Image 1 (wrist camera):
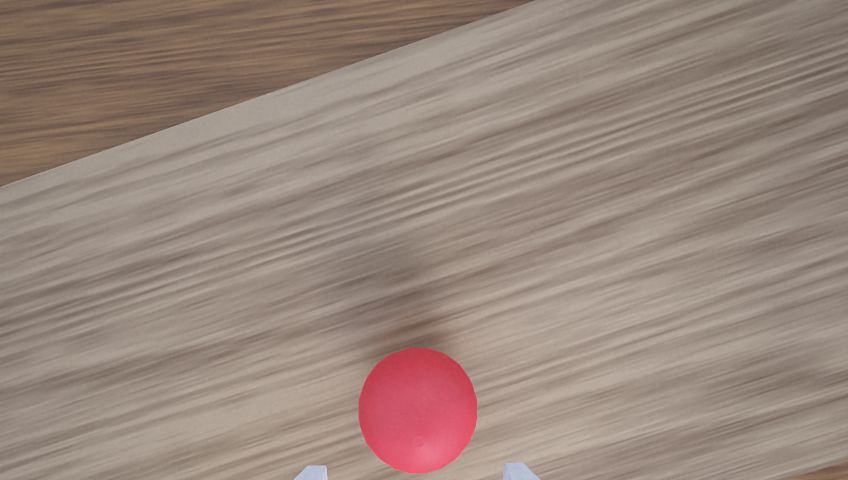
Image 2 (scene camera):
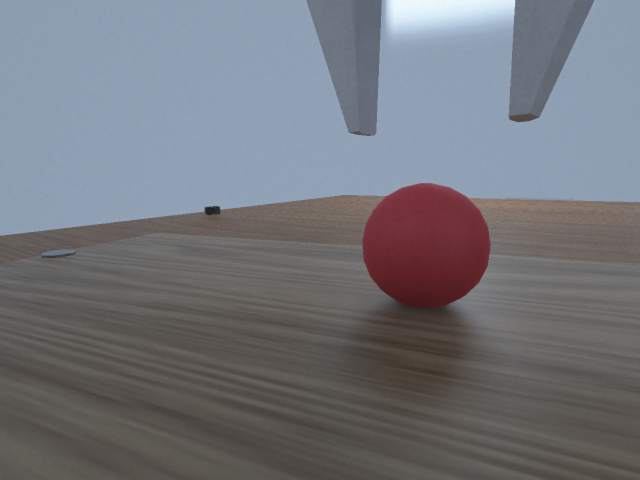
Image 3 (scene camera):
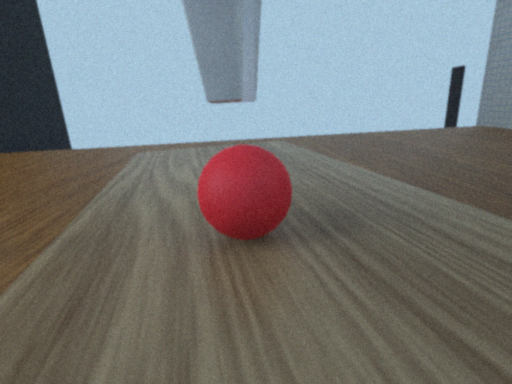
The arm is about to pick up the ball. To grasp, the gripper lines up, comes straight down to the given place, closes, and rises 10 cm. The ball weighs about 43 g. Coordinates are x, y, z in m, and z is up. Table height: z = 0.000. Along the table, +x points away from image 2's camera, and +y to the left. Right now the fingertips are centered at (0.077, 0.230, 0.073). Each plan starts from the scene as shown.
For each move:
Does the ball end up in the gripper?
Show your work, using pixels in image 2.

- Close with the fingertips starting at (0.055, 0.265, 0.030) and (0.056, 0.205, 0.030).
Open fingertips: (347, 245) and (512, 242)
Their height above the table: 0.030 m
Way in: clear.
The fingers overlap it by 0.017 m from their tips.
They meet a corner or a slope.
That's too steep for friction to hold.
Answer: No

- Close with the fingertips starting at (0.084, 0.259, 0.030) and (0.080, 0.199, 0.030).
Open fingertips: (356, 232) and (497, 231)
Their height above the table: 0.030 m
Way in: clear.
The fingers overlap it by 0.021 m from their tips.
Width at the pads: 0.050 m
Once gripped, the pads press on it about 10° from head-on.
Weight: about 43 g
Center of mass: (423, 245), 0.005 m horizontally from the middle of where it's gripped
The pads can hold that.
Answer: Yes

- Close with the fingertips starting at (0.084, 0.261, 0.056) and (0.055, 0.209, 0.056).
Open fingertips: (351, 172) and (510, 170)
Their height above the table: 0.056 m
Way in: clear.
Between the pads: nothing. They close 0.005 m short of it.
Answer: No

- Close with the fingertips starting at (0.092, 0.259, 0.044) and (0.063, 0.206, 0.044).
Open fingertips: (355, 200) and (503, 203)
Their height above the table: 0.044 m
Way in: clear.
The fingers overlap it by 0.008 m from their tips.
They meet a corner or a slope.
That's too steep for friction to hold.
Answer: No

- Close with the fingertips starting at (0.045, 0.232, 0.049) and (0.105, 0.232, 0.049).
Open fingertips: (449, 194) and (407, 186)
Their height above the table: 0.049 m
Way in: clear.
The fingers overlap it by 0.003 m from their tips.
They meet a corner or a slope.
That's too steep for friction to hold.
Answer: No
